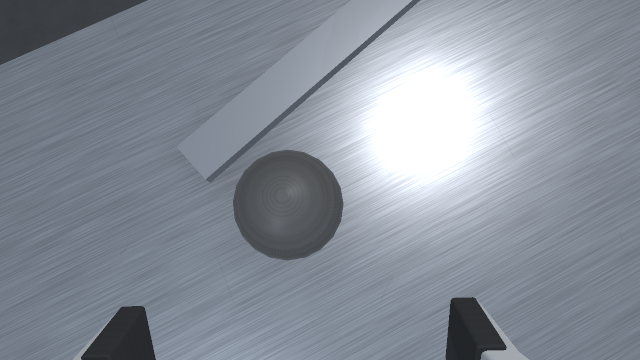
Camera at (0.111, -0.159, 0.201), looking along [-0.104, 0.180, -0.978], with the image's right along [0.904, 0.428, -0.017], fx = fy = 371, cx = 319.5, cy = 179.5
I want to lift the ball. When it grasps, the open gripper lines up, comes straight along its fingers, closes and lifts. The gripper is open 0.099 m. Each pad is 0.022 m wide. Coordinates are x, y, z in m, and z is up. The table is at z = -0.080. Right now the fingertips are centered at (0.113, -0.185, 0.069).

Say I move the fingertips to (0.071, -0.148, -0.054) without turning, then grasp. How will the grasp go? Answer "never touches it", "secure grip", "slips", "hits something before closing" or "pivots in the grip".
secure grip

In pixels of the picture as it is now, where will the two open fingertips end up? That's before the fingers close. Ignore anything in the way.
(209, 220) and (352, 216)

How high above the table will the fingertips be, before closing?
0.026 m

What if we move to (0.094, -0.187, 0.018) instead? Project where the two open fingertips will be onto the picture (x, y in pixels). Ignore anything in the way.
(165, 301) and (373, 295)

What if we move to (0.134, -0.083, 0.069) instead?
(337, 103) and (600, 94)

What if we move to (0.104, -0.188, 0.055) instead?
(144, 325) and (410, 318)

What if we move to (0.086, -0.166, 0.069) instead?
(116, 250) and (397, 242)
